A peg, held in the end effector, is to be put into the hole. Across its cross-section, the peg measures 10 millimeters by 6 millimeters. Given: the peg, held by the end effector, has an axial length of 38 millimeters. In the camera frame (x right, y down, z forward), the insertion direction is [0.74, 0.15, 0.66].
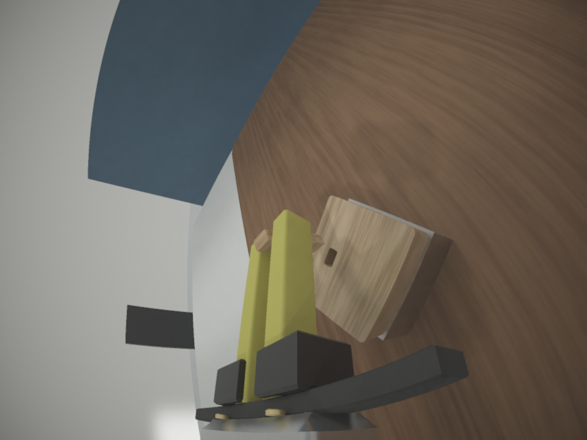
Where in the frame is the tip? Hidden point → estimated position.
(317, 243)
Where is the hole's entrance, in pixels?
(330, 257)
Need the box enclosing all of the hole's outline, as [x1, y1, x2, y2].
[323, 247, 337, 268]
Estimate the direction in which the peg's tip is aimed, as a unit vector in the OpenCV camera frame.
[0.73, 0.10, 0.68]
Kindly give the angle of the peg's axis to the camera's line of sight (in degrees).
42 degrees
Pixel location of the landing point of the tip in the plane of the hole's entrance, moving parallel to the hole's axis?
(331, 245)
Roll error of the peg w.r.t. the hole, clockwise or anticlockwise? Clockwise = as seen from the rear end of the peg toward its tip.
Clockwise
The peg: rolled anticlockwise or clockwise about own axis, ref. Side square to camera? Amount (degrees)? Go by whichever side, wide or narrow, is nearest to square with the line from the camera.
Anticlockwise, 36 degrees
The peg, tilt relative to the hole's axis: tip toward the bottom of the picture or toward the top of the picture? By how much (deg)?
Up, 3 degrees
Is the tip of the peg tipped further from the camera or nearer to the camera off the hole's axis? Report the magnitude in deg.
Further, 1 degree
